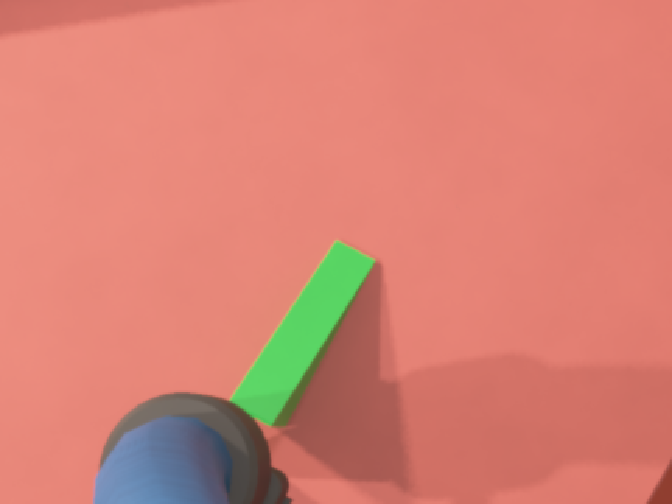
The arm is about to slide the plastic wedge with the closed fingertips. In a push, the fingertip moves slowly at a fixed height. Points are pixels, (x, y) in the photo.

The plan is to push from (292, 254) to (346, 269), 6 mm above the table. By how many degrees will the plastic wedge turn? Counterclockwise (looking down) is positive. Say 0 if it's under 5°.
-20

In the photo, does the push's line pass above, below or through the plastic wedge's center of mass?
Above it

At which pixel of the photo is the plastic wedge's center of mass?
(293, 354)

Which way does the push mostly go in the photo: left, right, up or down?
right
